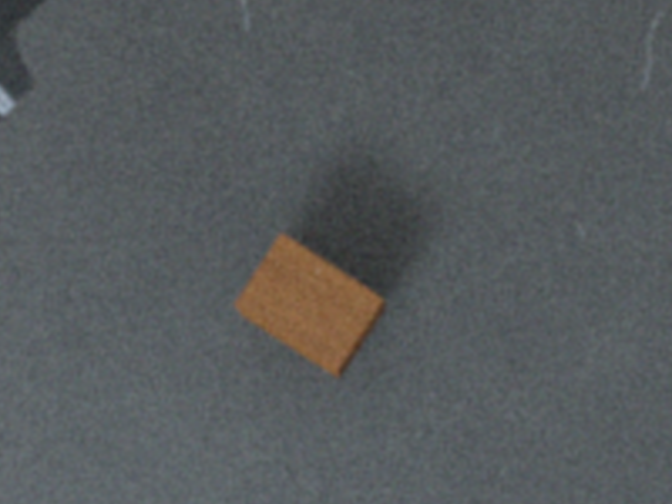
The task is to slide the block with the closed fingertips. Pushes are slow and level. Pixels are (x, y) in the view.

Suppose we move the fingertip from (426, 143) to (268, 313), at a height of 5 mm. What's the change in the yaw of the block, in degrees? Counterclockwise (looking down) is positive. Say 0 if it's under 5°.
61
